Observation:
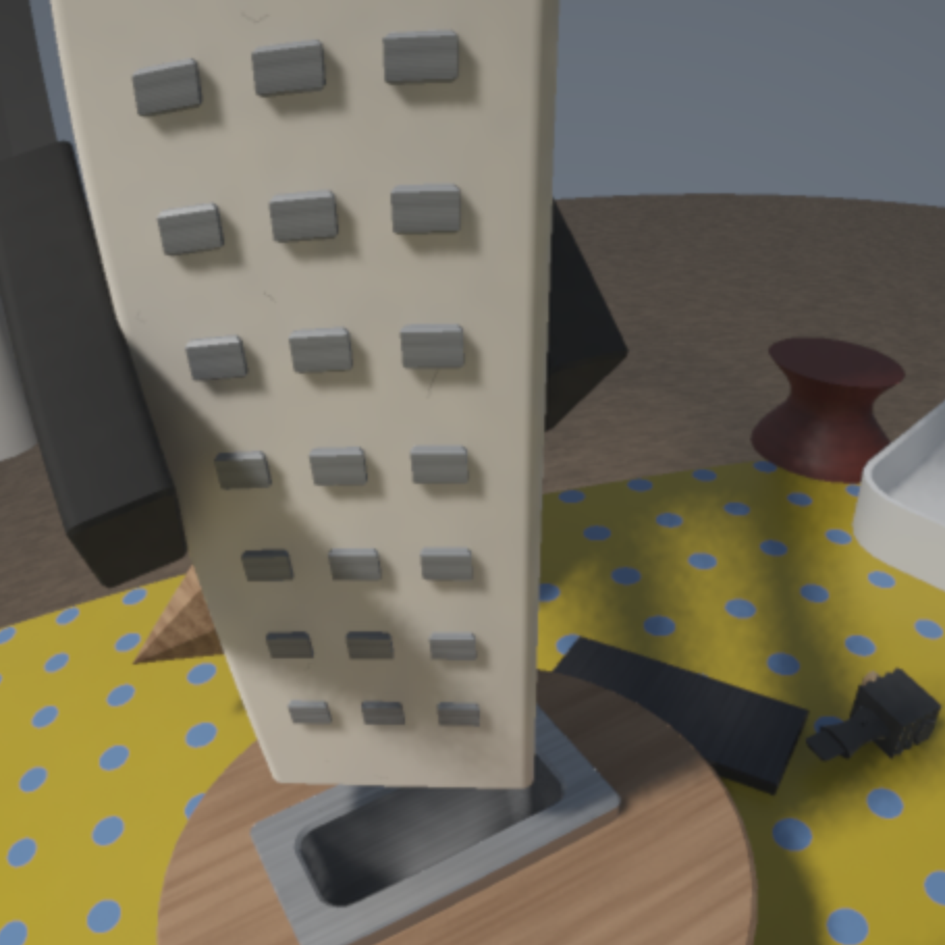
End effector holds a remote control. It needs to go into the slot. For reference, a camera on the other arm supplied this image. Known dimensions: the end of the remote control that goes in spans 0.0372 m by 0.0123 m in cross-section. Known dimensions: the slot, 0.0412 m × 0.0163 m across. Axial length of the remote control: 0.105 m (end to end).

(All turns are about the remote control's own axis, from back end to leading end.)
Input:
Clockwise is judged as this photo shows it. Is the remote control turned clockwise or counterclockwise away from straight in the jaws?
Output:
Clockwise
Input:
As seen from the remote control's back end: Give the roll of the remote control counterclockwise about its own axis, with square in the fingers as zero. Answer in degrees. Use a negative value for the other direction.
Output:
-32
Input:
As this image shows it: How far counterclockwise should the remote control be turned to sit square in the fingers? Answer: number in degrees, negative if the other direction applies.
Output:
32
